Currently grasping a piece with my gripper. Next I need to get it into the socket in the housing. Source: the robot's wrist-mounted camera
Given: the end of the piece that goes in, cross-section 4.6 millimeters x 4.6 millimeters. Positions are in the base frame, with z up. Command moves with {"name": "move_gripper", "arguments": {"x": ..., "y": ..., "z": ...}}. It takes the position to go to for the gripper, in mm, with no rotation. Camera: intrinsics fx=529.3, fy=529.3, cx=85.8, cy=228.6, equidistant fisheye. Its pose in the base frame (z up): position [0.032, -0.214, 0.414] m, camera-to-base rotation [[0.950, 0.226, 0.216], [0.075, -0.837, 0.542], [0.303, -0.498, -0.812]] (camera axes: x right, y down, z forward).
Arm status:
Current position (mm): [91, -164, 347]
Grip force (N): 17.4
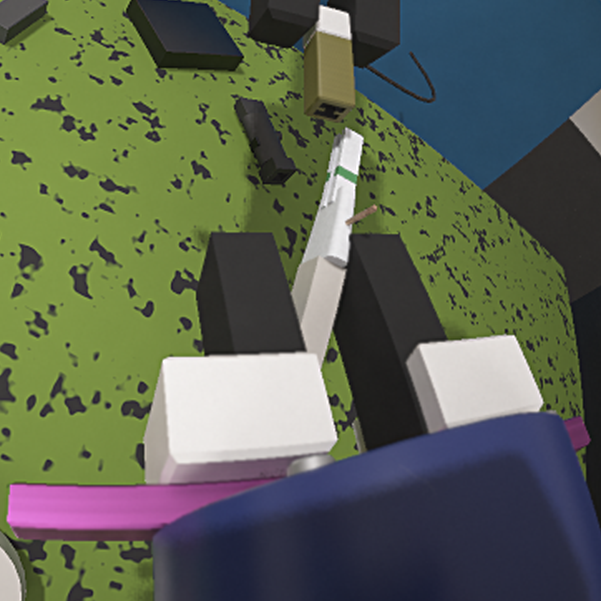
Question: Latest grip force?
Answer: 17.4 N
